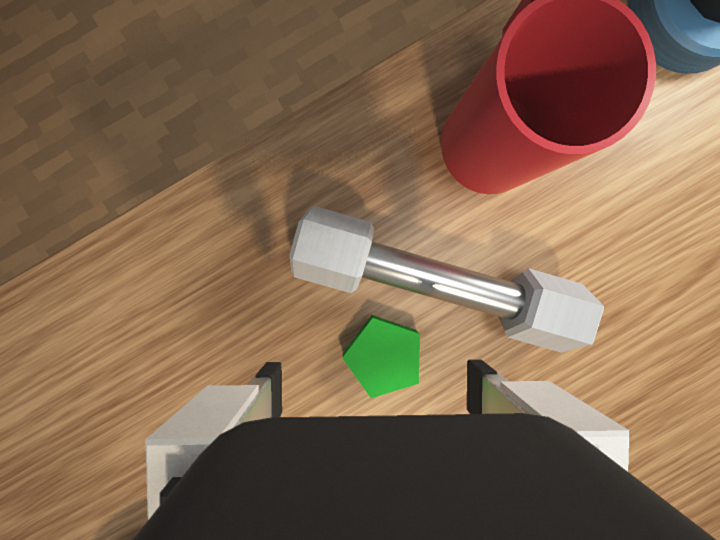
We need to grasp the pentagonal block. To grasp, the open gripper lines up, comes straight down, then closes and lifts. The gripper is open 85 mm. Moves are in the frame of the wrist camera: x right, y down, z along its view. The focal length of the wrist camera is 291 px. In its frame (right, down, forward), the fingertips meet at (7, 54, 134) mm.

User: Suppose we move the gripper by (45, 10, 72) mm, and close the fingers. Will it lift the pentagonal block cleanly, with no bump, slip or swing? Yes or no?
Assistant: No

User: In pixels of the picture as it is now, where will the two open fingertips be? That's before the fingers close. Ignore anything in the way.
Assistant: (372, 360) and (492, 358)

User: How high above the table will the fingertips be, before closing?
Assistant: 3 mm

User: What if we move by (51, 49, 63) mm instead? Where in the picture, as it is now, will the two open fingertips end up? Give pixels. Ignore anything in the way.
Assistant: (382, 421) and (507, 419)

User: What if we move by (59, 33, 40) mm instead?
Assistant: (399, 415) and (539, 412)

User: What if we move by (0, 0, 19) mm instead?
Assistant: (292, 372) and (453, 370)

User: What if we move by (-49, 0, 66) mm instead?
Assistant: (236, 348) and (361, 347)

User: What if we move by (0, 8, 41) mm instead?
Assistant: (300, 374) and (441, 372)

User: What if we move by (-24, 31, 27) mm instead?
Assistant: (252, 424) and (406, 421)

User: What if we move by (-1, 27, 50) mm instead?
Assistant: (301, 398) and (435, 396)
